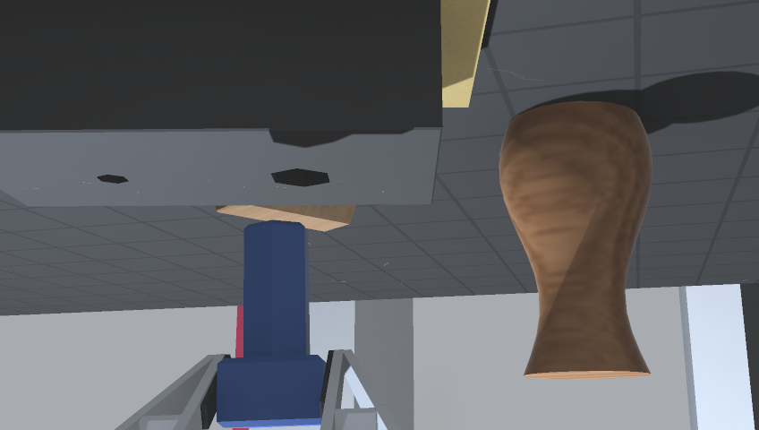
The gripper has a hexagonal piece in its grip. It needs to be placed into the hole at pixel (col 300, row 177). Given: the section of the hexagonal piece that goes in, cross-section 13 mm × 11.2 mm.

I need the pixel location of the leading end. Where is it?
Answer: [276, 226]

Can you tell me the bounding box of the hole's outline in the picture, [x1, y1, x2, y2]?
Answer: [271, 168, 329, 186]

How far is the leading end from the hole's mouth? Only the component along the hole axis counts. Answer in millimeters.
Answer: 15.6 mm

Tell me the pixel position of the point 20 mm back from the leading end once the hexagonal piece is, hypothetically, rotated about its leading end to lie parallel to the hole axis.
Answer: [273, 333]

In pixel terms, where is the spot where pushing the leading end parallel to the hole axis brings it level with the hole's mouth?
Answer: [279, 148]

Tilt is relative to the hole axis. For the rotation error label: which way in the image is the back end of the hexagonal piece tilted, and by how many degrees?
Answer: Right, 2°

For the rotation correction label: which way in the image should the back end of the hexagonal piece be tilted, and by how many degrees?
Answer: Left, 2°

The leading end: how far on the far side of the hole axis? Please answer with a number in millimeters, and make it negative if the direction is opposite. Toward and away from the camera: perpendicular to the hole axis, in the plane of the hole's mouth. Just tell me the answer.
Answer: -19.6

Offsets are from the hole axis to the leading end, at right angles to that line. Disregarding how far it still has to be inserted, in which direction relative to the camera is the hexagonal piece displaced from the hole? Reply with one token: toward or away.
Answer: toward
